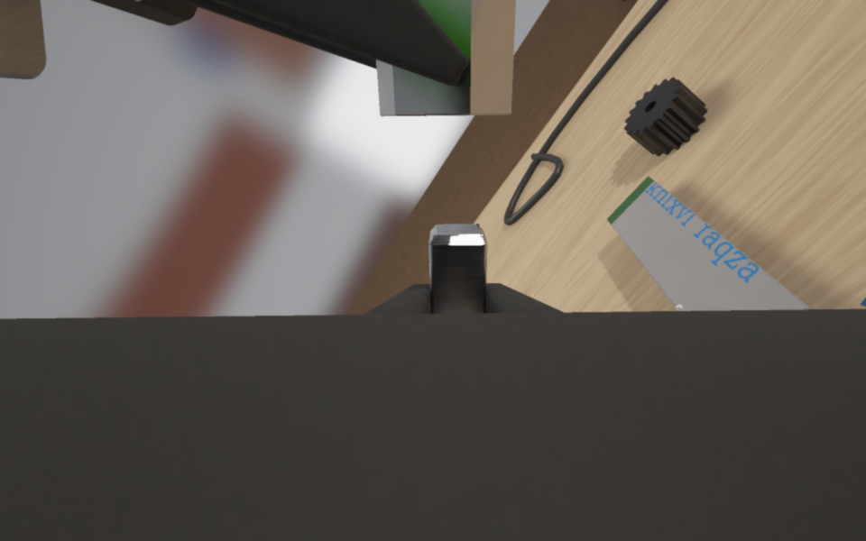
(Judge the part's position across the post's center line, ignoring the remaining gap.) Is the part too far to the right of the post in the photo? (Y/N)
N
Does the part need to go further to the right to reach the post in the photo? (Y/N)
Y
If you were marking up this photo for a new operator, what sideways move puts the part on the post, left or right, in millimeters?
Right, 2.8 mm
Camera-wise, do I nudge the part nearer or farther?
nearer
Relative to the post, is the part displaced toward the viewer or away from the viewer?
Away from the viewer
